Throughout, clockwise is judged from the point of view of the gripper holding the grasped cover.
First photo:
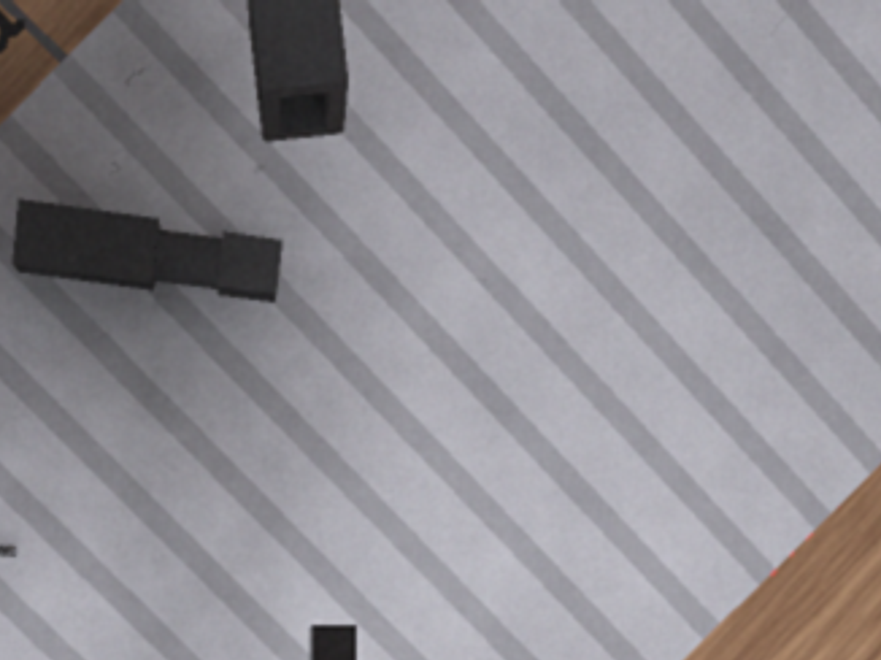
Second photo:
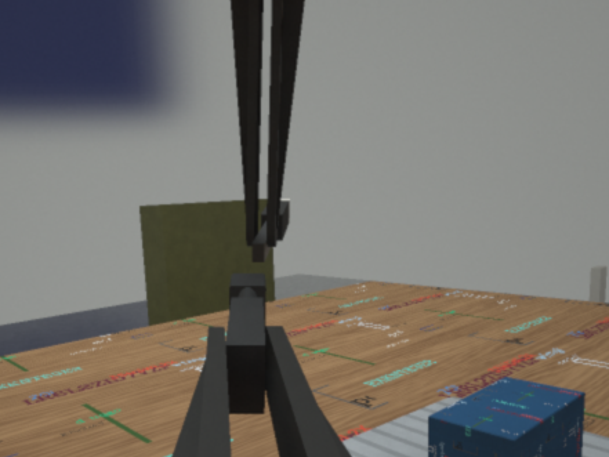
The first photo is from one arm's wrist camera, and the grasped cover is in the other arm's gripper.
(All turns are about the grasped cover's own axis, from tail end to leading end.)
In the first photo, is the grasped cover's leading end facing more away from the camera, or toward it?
Toward

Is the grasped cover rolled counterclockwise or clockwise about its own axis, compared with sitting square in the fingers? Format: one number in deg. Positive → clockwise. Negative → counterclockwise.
0

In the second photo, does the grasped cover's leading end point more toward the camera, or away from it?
Away
